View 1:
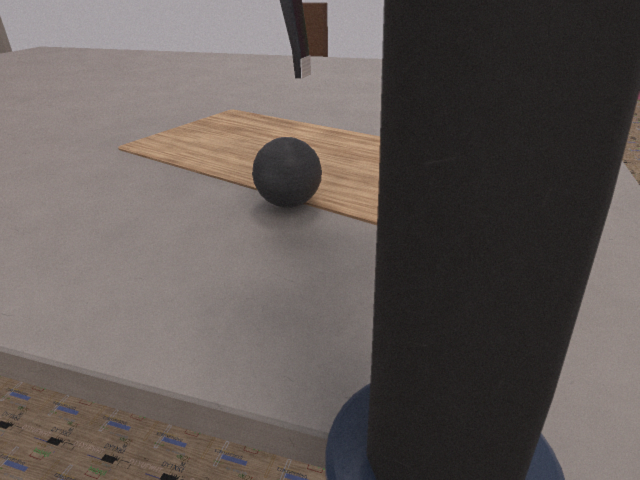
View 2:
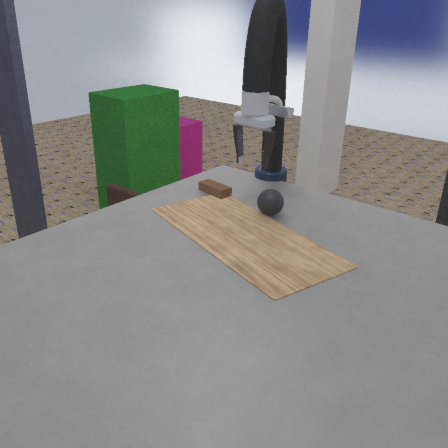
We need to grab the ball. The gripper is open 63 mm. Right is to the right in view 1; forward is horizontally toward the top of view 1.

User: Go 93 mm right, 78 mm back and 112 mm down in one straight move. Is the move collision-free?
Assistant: No
